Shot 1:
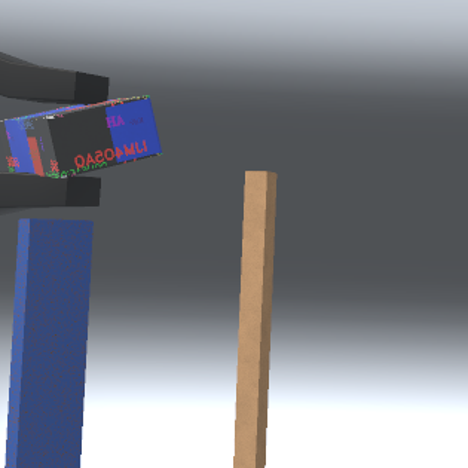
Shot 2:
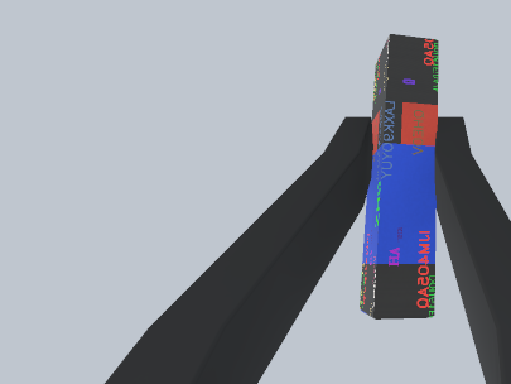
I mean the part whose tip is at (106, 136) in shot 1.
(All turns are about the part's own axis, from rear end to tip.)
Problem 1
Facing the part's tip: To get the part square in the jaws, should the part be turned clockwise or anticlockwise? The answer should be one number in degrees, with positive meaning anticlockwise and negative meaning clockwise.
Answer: -17
